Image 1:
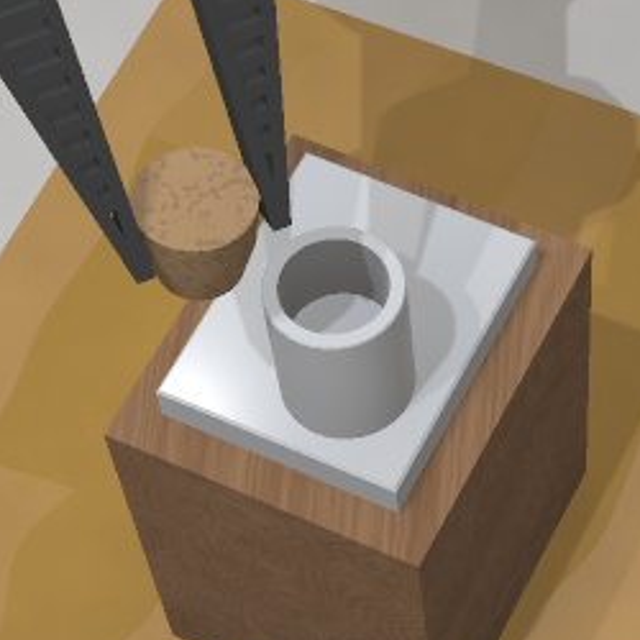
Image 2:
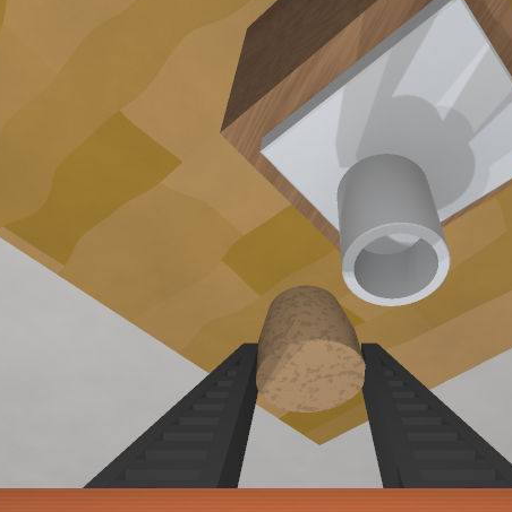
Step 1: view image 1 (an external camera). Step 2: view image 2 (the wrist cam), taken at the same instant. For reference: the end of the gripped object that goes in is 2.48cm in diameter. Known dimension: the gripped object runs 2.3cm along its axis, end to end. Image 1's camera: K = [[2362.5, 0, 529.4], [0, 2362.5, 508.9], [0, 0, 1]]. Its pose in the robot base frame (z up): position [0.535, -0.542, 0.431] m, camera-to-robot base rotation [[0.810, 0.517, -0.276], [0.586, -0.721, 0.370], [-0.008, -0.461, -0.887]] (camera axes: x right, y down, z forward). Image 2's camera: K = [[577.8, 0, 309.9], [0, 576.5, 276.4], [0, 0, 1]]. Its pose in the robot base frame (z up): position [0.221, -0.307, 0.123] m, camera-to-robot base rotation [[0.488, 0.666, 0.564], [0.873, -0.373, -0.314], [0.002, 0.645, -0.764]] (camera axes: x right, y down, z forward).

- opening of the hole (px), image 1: (333, 286)
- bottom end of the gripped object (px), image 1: (200, 263)
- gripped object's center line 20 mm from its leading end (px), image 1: (195, 206)
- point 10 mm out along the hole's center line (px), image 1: (329, 261)
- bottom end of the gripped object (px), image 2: (304, 312)
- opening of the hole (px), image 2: (395, 267)
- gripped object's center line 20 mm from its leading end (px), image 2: (310, 369)
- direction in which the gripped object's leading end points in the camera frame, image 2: [-0.09, -0.64, 0.76]
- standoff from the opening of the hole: 22.5 mm
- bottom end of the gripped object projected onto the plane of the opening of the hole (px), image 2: (304, 259)
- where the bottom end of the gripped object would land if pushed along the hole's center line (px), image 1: (213, 320)
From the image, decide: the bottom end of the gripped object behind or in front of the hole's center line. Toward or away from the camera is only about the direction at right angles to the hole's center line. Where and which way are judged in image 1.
in front
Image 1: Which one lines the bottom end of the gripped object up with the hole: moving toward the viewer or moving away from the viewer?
away
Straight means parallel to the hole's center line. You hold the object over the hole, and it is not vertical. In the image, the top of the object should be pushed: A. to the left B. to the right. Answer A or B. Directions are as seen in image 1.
A
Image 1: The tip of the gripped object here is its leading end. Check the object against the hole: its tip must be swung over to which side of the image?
Right
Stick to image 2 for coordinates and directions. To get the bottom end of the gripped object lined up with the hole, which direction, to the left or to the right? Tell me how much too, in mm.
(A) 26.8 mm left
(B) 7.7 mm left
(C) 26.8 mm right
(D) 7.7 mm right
C
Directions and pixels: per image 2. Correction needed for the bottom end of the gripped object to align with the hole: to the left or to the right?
right
